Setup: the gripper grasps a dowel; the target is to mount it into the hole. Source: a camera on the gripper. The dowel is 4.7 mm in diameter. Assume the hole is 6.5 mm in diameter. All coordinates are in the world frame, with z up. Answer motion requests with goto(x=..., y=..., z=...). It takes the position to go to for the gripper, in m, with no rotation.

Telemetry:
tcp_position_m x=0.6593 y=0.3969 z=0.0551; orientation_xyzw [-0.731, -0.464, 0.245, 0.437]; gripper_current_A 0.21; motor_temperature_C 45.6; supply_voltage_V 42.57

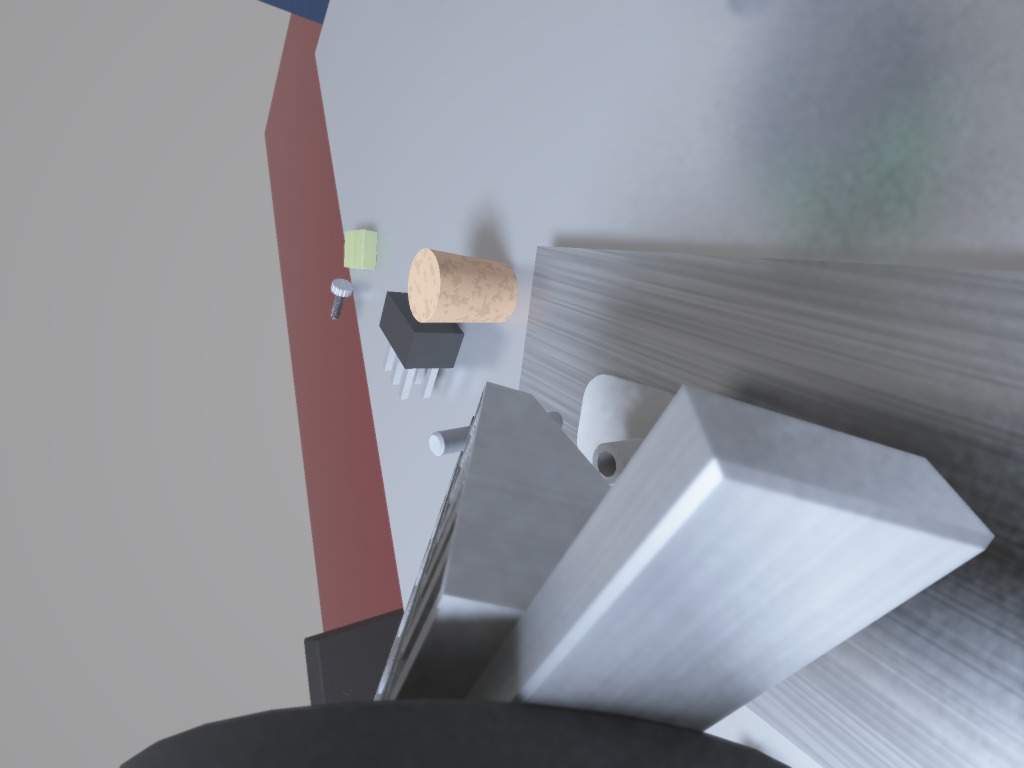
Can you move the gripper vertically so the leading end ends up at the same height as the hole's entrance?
goto(x=0.6593, y=0.3969, z=0.0422)
